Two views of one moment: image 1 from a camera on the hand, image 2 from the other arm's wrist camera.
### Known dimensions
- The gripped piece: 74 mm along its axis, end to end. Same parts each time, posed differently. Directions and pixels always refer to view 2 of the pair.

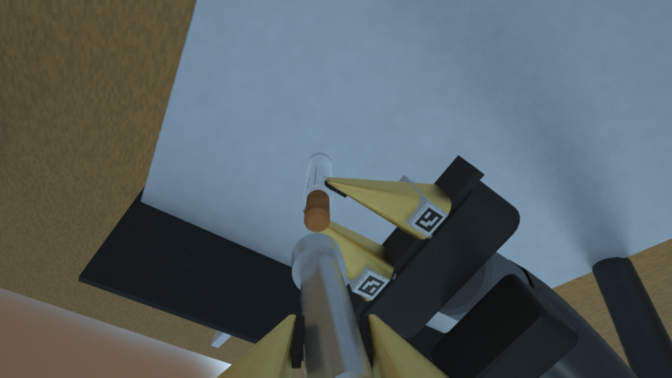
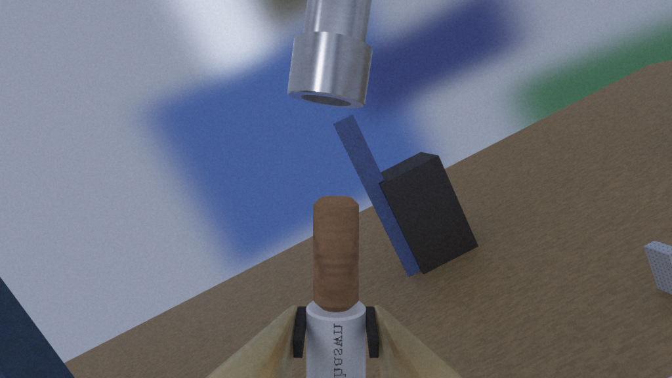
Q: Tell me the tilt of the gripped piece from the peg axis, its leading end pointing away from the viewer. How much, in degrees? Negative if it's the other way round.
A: 1

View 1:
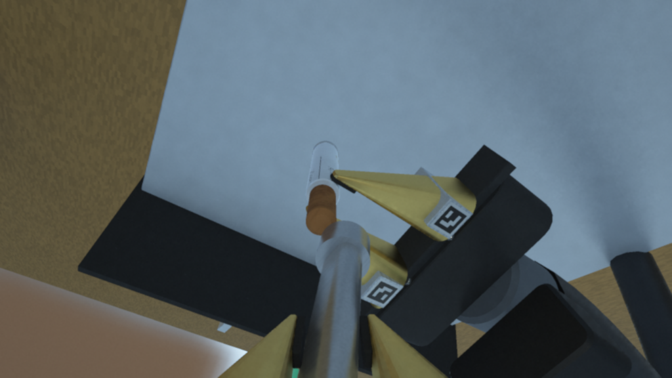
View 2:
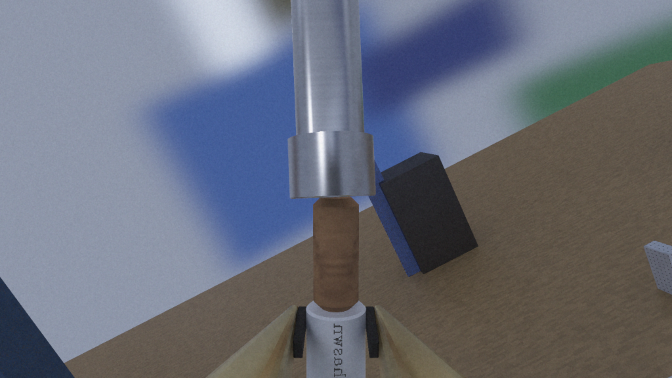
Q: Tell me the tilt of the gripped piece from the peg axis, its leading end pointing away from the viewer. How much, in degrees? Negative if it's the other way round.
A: -5

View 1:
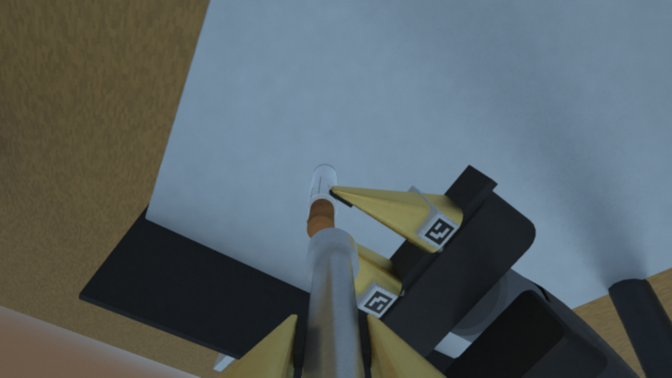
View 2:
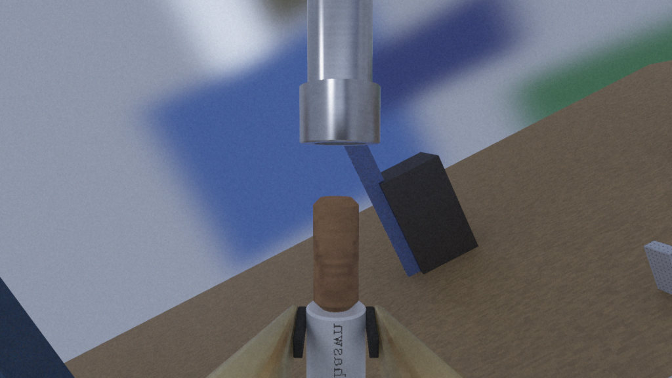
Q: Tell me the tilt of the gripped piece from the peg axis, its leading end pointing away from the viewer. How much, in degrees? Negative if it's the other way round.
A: 0

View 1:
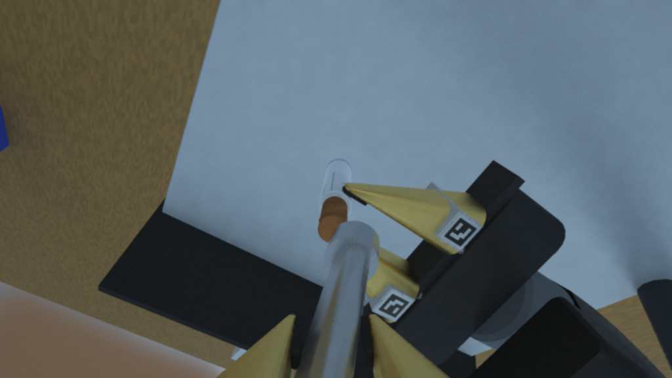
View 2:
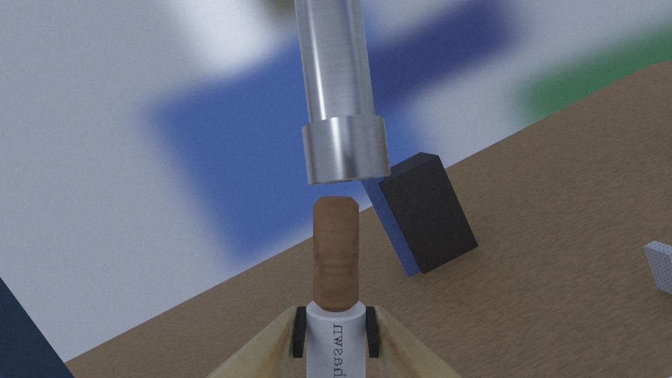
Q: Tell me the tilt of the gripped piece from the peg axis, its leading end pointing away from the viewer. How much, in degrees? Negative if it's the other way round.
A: -4

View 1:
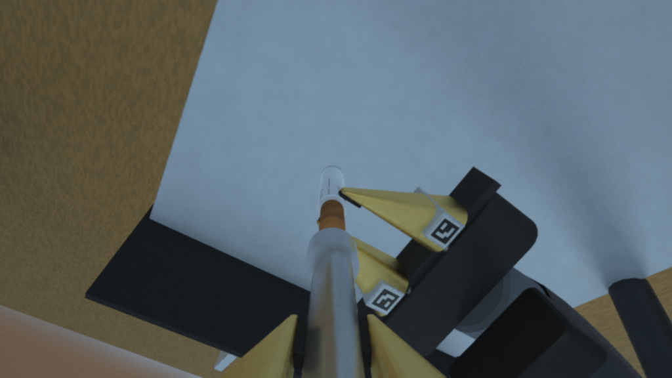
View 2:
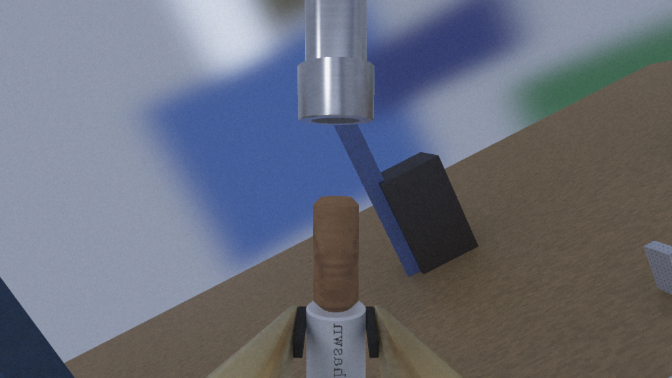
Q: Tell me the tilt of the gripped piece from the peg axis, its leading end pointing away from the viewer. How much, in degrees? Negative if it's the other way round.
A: 0

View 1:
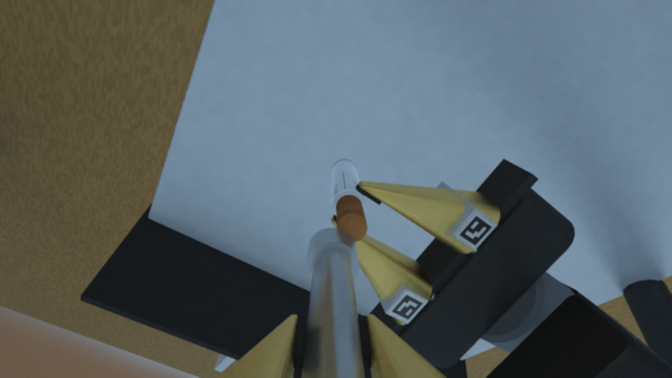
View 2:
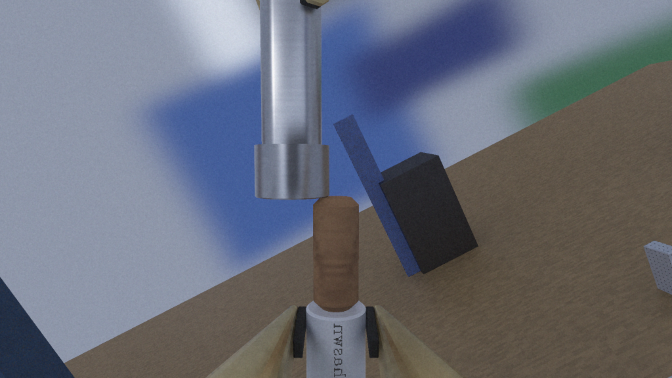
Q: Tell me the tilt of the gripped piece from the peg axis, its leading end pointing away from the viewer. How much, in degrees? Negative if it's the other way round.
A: 0
